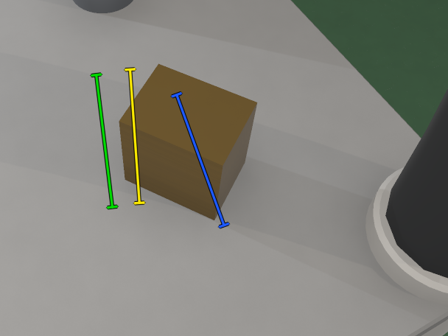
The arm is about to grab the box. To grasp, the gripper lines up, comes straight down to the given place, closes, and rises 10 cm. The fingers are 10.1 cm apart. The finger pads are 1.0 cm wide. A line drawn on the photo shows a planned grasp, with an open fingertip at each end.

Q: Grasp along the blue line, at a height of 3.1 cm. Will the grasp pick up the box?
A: Yes
